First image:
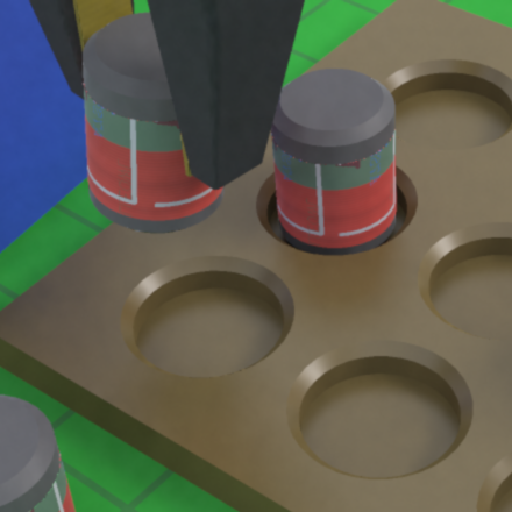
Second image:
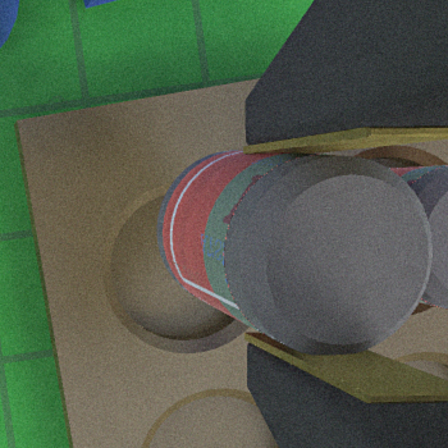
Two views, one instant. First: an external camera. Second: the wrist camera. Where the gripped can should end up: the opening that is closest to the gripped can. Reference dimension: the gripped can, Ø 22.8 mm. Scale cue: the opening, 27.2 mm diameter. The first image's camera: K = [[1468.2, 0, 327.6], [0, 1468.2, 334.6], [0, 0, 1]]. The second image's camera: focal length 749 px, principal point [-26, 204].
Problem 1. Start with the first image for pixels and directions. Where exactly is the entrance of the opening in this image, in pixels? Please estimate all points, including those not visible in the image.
[207, 314]
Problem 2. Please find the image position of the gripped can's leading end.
[156, 196]
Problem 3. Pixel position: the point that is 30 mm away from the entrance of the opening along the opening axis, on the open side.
[189, 184]
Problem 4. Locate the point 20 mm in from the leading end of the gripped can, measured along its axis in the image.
[156, 100]
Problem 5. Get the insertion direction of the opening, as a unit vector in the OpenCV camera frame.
[0.04, 0.70, 0.71]
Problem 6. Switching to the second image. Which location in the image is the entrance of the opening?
[187, 267]
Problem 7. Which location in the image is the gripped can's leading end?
[225, 226]
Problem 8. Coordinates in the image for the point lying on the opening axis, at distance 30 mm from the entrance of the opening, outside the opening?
[251, 289]
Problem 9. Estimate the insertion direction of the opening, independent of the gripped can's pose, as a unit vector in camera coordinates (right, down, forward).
[-0.02, -0.02, 1.00]
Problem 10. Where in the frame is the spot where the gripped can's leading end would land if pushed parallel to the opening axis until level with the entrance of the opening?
[180, 220]
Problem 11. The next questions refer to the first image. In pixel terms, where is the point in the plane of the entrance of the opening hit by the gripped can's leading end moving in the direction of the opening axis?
[172, 294]
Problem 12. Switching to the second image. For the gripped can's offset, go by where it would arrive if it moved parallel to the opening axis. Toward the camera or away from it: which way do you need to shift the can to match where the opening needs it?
Away
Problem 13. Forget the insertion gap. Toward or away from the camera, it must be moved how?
Away from the camera
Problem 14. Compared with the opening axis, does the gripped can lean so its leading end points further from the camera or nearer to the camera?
nearer
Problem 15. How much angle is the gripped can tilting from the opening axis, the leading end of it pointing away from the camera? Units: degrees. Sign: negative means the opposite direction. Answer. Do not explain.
-6
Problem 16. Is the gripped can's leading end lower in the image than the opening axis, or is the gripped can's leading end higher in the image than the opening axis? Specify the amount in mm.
8 mm higher
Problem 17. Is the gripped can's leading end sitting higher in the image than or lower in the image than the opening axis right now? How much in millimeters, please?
8 mm higher
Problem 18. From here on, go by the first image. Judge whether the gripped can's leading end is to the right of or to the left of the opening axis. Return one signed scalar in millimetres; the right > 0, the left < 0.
-6
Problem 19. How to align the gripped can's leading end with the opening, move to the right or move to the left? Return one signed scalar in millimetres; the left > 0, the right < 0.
-6
